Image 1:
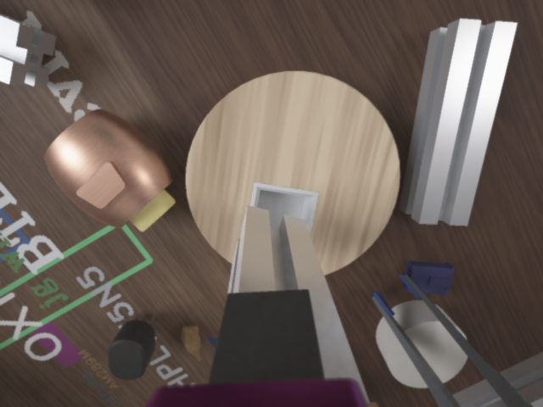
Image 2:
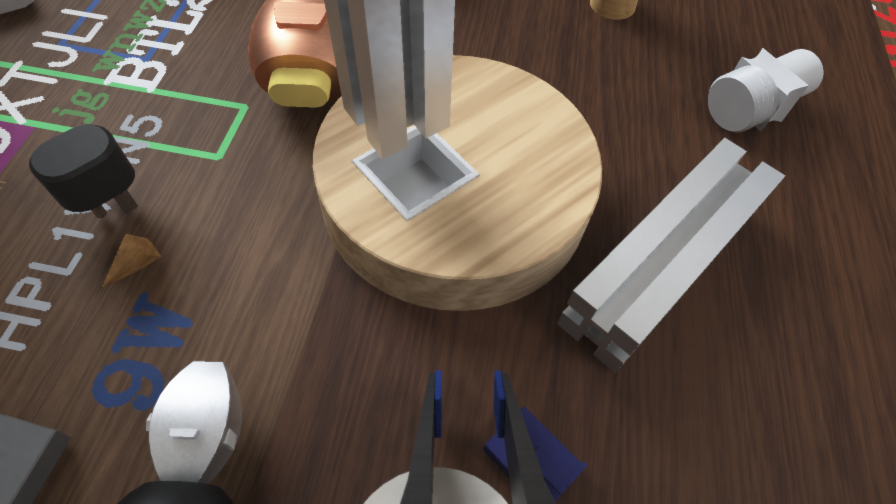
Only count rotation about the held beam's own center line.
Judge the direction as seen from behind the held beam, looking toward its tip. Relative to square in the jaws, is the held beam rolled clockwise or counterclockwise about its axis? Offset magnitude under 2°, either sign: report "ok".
clockwise
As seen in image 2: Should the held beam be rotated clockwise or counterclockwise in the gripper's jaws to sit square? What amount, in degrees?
counterclockwise, 19°
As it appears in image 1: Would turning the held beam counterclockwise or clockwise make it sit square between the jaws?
counterclockwise
